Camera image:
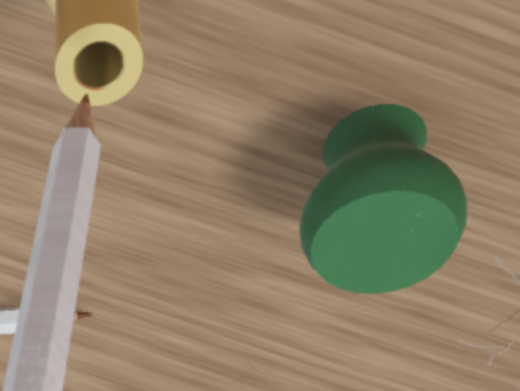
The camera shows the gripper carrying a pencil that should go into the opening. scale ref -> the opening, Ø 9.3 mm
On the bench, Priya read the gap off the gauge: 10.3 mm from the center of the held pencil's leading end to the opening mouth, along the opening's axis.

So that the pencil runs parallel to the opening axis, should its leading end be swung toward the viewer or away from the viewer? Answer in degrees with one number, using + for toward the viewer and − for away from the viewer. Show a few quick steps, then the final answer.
Leading end at [86, 95]
50 mm back along its center line: [55, 263]
If it were straight, that would be at [90, 268]
The difference has a component of 6.3 px toward the viewer
At about 5.07 px/mm, that's 6.3 / 5.07 = 1.2 mm
Its tail end leans asin(1.2 / 50) = 1° that way, so its leading end points away from the viewer
So: 1
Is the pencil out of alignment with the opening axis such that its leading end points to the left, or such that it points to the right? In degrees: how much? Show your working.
Leading end at [86, 95]
50 mm back along its center line: [55, 263]
If it were straight, that would be at [90, 268]
The difference has a component of 35.3 px to the left
At about 6.49 px/mm, that's 35.3 / 6.49 = 5.4 mm
Its tail end leans asin(5.4 / 50) = 6° that way, so its leading end points to the right
So: 6° right
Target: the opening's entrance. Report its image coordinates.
[98, 66]
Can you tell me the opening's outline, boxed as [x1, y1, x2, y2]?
[74, 42, 123, 88]
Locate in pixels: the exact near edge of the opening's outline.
[97, 42]
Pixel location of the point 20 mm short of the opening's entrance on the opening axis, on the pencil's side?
[101, 124]
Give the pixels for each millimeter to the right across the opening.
5.4
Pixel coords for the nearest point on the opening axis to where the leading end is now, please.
[99, 95]
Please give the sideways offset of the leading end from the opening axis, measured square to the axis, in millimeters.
2.5
